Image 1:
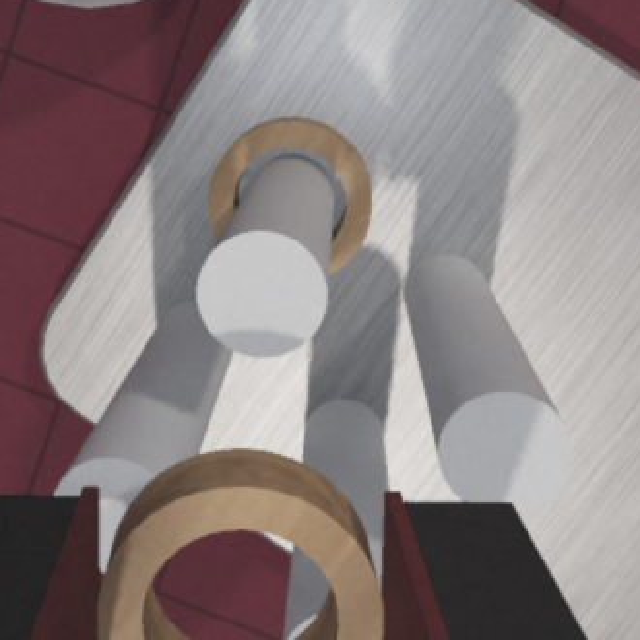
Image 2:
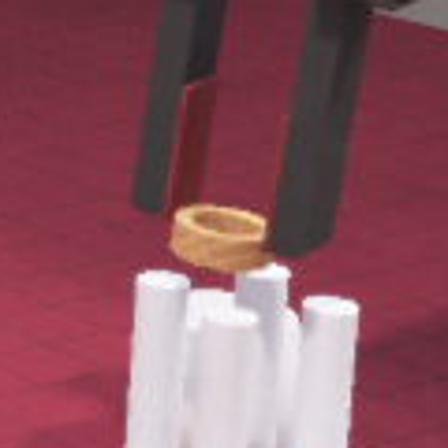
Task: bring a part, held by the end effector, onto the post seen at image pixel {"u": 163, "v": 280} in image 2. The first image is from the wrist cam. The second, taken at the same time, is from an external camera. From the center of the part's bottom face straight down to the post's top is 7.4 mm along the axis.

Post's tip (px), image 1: (112, 516)
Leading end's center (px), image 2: (220, 255)
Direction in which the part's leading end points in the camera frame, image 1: [0.01, -0.15, 0.99]

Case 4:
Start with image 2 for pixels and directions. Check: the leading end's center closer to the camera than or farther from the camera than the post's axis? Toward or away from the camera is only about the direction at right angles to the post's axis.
Closer

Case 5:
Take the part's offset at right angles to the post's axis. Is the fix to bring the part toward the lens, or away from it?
Away from the lens, 4.5 mm.
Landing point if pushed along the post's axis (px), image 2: (218, 291)

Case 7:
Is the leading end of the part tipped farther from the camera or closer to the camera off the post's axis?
Farther

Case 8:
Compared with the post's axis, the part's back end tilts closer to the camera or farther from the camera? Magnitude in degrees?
Closer, 2 deg
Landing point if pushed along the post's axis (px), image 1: (250, 522)
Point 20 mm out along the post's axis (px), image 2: (170, 181)
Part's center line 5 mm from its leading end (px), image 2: (224, 231)
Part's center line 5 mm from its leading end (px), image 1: (240, 609)
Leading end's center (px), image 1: (240, 570)

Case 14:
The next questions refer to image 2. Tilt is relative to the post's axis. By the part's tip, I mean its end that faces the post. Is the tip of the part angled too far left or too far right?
Too far left

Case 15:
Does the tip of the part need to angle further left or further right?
Further right
